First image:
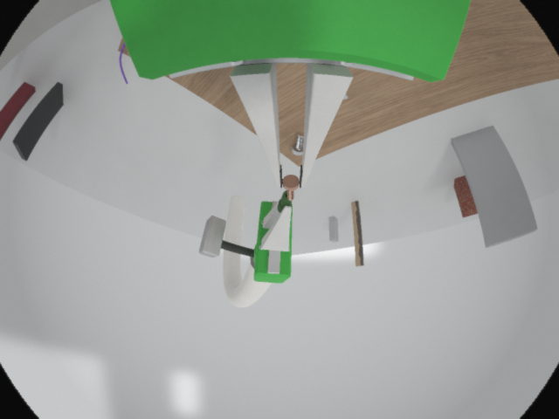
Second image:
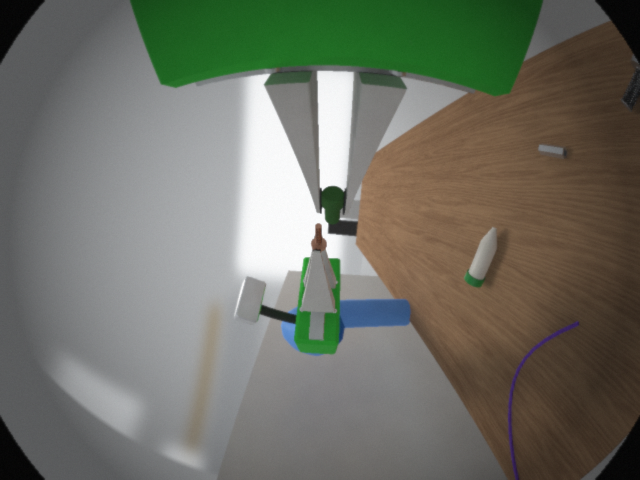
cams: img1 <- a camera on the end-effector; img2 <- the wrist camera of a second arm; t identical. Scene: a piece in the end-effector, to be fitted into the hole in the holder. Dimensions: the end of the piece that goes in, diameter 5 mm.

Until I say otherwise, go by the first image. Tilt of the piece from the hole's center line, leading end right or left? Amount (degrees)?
right, 10°

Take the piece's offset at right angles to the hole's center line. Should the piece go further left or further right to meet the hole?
left

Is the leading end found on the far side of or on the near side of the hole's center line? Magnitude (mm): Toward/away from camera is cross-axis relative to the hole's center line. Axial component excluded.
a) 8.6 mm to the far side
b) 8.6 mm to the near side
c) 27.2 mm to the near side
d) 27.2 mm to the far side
b
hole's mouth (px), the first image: (288, 195)
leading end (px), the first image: (290, 198)
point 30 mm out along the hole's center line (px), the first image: (295, 173)
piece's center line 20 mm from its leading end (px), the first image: (290, 183)
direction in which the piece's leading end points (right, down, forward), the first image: [0.04, 0.48, 0.88]
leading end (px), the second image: (318, 225)
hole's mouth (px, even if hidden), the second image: (332, 217)
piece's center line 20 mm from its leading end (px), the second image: (318, 243)
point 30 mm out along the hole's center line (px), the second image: (331, 240)
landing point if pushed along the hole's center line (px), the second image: (317, 217)
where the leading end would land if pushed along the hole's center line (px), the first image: (288, 204)

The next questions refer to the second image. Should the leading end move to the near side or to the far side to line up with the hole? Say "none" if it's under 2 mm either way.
none

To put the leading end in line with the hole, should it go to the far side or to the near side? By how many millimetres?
near side, 0.8 mm
